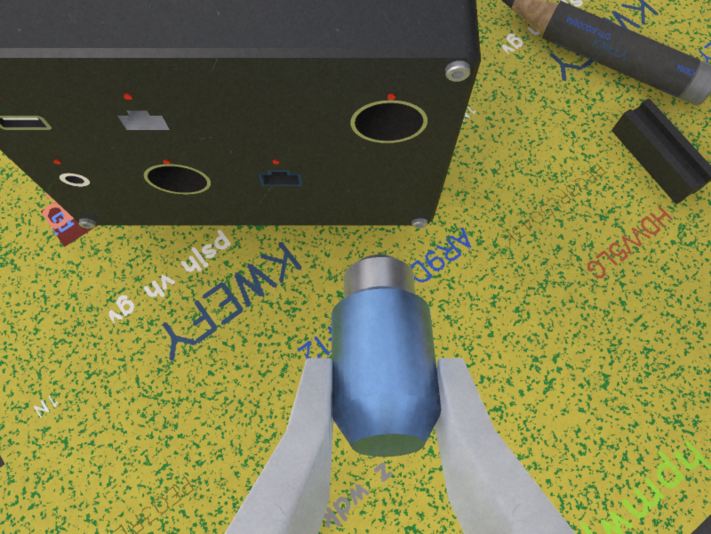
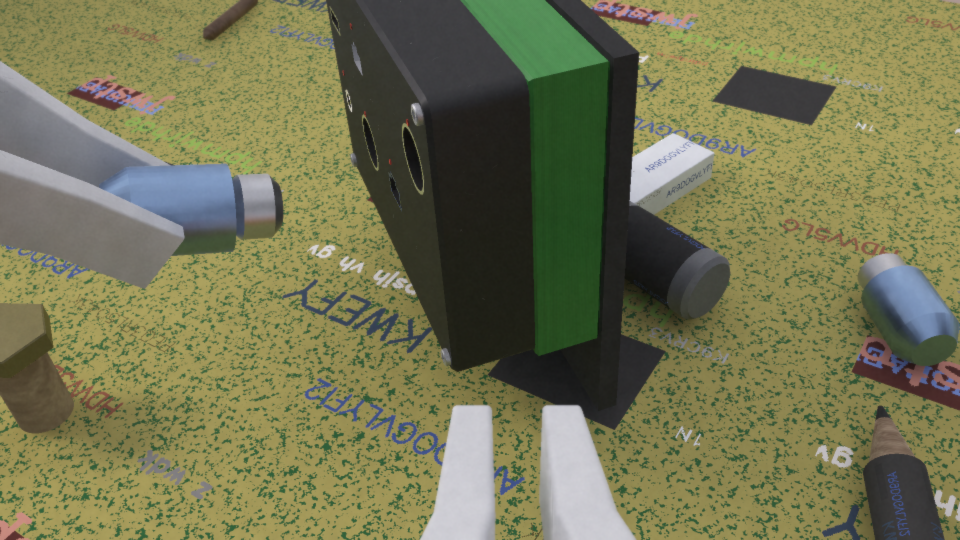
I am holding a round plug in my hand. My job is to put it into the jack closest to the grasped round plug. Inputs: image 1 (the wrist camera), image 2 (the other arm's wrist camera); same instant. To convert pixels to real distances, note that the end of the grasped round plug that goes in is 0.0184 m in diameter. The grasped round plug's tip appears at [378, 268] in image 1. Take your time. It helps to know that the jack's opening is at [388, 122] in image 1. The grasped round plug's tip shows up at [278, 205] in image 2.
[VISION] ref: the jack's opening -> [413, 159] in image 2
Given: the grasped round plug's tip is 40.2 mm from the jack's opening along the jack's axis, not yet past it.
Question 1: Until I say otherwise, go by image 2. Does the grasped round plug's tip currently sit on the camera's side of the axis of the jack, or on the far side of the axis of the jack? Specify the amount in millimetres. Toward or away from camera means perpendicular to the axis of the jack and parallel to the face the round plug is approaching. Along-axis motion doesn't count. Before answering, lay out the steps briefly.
Image 2: tip at [278, 205], jack at [413, 159]
Image 1: tip at [378, 268], jack at [388, 122]
Let g be the gap along the axis, d the offset away from image 2's camera, and s the offset downward in image 2
s ≈ 3.5 mm
In image 2 it looks 40.7 mm out along the axis: 0.98 g + 0.18 d = 40.7
In image 1 it looks -3.7 mm across the axis (right is positive): -0.86 d + 0.51 s = -3.7
Solving: g = 40.4 mm, d = 6.4 mm
So: Far side, 6.4 mm
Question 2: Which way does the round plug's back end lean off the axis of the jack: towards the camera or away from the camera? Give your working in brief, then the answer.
If it were straight, the round plug would be seen about 88° from end-on
It's seen about 79° from end-on
Its back end leans 88 - 79 = 9° towards the camera, so its tip points away from the camera
So: Towards
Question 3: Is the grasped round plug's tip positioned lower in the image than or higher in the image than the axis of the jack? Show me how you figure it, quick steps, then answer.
Tip at [278, 205], jack at [413, 159]
Gap along the axis ≈ 40.2 mm
Pushed straight in, it lands at [412, 171]
Its miss has a component of 12.2 px down in the image
Scale that way ≈ 3.43 px/mm
Offset = 12.2 / 3.43 = 3.6 mm
So: Lower
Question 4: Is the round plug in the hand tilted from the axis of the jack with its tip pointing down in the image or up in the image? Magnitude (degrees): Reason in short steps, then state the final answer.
Tip at [278, 205]
30 mm back along its center line: [169, 211]
If it were straight, that would be at [172, 231]
The difference has a component of 21.1 px up in the image
At about 3.64 px/mm, that's 21.1 / 3.64 = 5.8 mm
Its back end leans asin(5.8 / 30) = 11° that way, so its tip points down in the image
So: Down, 11 deg
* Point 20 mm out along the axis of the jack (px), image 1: [390, 188]
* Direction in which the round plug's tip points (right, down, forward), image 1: [-0.03, -0.83, 0.56]
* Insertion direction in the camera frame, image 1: [0.00, -0.94, 0.33]
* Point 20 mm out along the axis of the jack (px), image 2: [346, 175]
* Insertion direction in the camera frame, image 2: [0.94, -0.26, 0.22]
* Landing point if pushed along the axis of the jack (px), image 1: [376, 135]
